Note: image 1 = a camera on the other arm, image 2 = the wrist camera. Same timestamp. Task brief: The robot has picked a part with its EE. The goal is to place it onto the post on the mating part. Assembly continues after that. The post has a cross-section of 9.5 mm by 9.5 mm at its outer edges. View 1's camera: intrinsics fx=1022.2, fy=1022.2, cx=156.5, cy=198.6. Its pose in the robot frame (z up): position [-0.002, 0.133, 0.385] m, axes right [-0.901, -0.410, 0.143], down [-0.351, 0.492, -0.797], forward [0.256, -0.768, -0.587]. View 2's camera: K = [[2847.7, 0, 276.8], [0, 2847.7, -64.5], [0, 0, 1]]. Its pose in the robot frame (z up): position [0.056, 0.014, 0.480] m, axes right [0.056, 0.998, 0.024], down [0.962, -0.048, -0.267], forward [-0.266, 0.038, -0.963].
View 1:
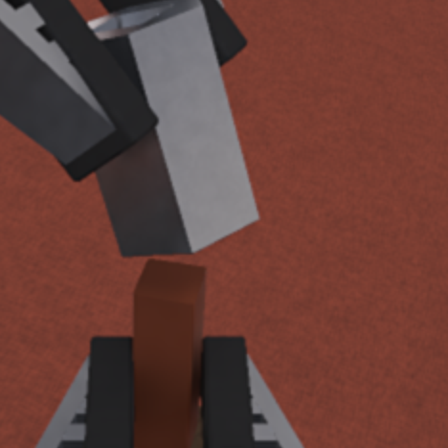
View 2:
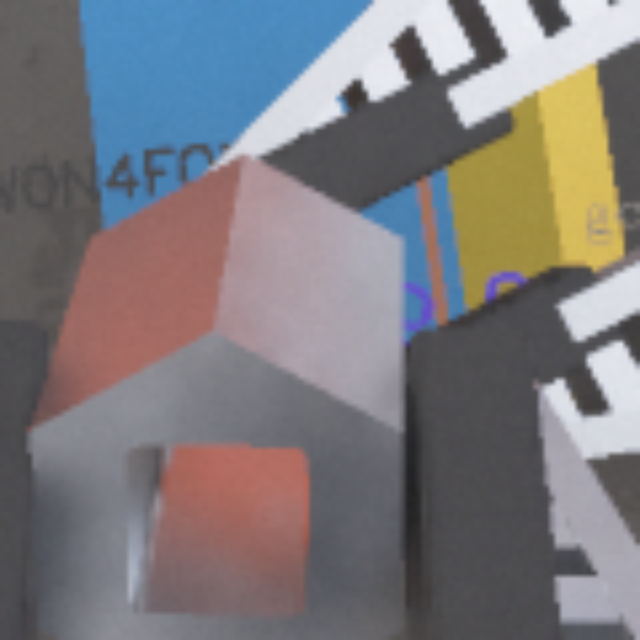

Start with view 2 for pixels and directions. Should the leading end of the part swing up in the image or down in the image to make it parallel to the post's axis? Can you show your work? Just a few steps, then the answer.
Leading end at [247, 321]
30 mm back along its center line: [218, 522]
If it were straight, that would be at [258, 323]
The difference has a component of 200.0 px down in the image
At about 18.58 px/mm, that's 200.0 / 18.58 = 10.8 mm
Its tail end leans asin(10.8 / 30) = 21° that way, so its leading end points up in the image
So: down
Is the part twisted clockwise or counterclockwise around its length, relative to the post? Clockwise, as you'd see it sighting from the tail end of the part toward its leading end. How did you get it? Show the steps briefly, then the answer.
Across its leading end, its midline runs from [93, 321] to [402, 321]
Matched to the post, that would run from [98, 352] to [398, 289]
So it's rolled about 13° clockwise
So: clockwise
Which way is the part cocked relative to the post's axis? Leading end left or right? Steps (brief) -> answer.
Leading end at [247, 321]
30 mm back along its center line: [218, 522]
If it were straight, that would be at [258, 323]
The difference has a component of 38.7 px left
At about 18.33 px/mm, that's 38.7 / 18.33 = 2.1 mm
Its tail end leans asin(2.1 / 30) = 4° that way, so its leading end points right
So: right
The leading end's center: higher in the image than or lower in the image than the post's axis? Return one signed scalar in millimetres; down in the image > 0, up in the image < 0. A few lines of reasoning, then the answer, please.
Leading end at [247, 321], post at [254, 354]
Gap along the axis ≈ 10.5 mm
Pushed straight on, it lands at [244, 320]
Its miss has a component of 33.5 px up in the image
Scale that way ≈ 14.74 px/mm
Offset = 33.5 / 14.74 = 2.3 mm
So: -2.3
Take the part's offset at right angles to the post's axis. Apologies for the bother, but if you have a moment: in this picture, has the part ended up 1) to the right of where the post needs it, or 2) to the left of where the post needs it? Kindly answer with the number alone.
2
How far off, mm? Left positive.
0.7 mm
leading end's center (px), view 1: [188, 225]
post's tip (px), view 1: [170, 280]
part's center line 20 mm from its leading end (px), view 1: [150, 96]
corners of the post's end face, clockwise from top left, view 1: [147, 257], [207, 267], [194, 304], [132, 294]
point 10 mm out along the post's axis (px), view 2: [257, 356]
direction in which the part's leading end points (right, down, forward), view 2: [0.04, -0.23, 0.97]
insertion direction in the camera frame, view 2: [-0.03, 0.13, 0.99]
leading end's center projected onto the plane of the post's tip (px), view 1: [185, 282]
